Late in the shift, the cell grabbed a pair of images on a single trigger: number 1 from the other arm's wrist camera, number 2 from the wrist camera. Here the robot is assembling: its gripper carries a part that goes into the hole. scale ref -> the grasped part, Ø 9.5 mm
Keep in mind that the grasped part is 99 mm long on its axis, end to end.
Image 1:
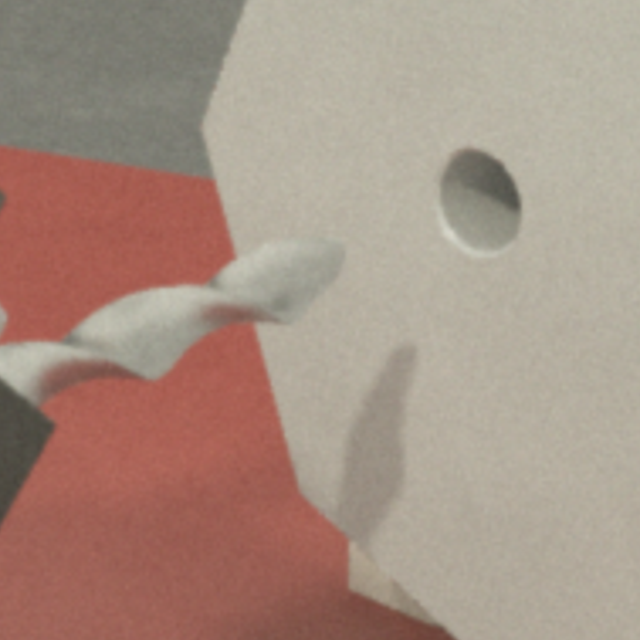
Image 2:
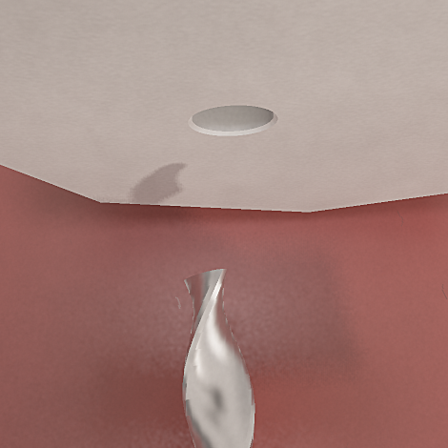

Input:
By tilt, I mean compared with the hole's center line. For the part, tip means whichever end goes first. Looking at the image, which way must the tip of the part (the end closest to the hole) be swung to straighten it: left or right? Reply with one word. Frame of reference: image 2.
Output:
right

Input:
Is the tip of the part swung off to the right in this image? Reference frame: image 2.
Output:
No.

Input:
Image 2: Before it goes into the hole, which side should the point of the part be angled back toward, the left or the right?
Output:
It should be angled back toward the right.

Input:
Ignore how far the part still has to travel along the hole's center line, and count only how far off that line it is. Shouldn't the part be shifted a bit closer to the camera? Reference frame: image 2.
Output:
Yes

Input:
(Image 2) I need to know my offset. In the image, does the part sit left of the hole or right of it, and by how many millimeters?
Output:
Left of it, 4.9 mm
